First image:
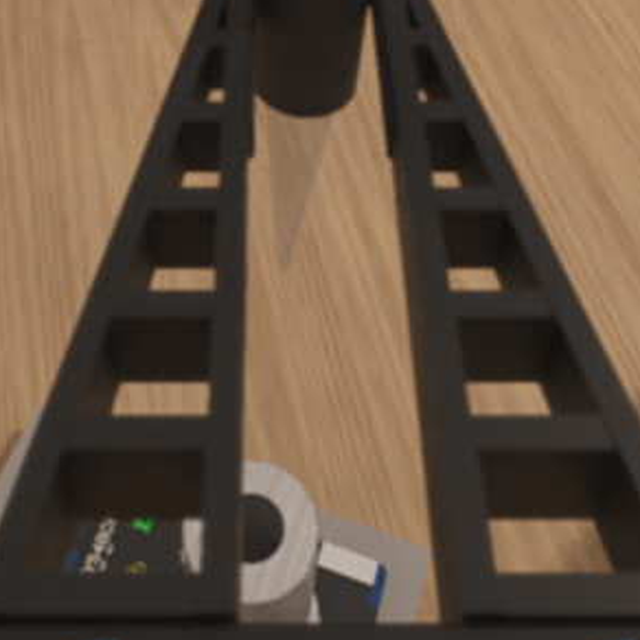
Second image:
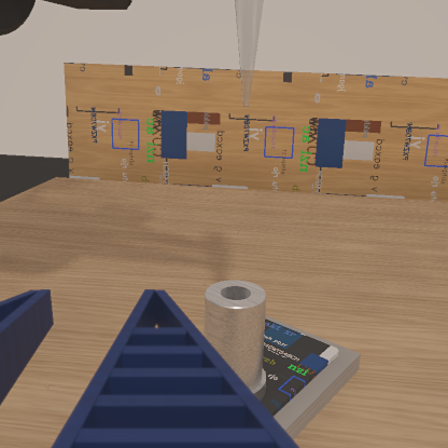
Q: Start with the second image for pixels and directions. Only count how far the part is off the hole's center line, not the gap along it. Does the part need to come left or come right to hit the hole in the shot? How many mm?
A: Left, 1.4 mm

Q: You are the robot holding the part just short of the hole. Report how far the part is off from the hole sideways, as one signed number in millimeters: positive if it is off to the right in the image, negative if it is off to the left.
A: +1.4 mm

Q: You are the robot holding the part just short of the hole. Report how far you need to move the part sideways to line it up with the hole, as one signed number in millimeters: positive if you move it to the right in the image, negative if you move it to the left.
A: -1.4 mm

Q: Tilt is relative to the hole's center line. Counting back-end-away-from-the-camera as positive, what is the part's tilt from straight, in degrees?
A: -2 degrees

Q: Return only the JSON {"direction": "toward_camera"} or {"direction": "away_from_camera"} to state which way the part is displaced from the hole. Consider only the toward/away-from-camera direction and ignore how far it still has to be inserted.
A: {"direction": "toward_camera"}
